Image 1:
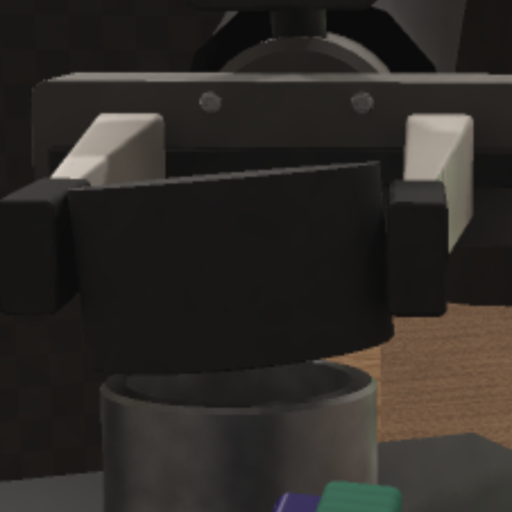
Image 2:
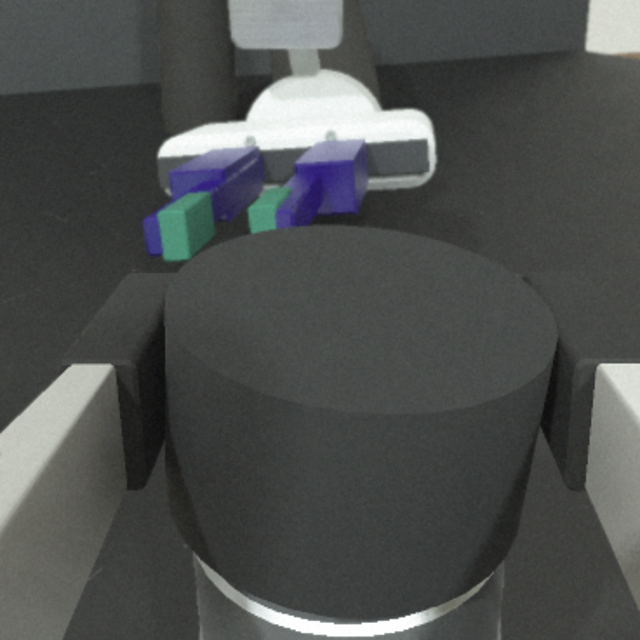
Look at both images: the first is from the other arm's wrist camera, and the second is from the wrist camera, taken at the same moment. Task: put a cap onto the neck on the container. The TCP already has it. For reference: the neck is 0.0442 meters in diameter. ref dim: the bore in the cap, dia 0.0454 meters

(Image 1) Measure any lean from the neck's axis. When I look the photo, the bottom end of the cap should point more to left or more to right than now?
left

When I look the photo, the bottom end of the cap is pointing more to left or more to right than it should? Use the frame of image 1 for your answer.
right

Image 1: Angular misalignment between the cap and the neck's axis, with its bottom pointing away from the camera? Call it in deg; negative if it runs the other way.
-3

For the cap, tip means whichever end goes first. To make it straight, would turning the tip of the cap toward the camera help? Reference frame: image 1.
No

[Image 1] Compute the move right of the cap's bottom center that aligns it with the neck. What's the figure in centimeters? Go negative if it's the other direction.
-0.1
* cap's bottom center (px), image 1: [242, 348]
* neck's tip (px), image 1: [239, 379]
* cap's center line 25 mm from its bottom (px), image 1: [226, 191]
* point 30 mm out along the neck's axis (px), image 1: [236, 191]
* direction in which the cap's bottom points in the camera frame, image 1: [0.08, 0.98, 0.17]
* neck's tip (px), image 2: [348, 502]
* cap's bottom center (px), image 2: [344, 473]
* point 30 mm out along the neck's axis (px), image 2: [347, 311]
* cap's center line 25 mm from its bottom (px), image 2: [359, 316]
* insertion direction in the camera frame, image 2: [0.01, 0.94, 0.33]
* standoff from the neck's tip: 0.5 cm
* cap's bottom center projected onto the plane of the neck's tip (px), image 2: [344, 502]
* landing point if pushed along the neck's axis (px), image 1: [243, 379]

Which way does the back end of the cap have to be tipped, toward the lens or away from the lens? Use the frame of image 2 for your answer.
Away from the lens

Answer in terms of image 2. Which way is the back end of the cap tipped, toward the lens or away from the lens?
Toward the lens

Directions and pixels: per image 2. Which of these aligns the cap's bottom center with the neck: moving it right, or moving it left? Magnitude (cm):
right, 0.1 cm
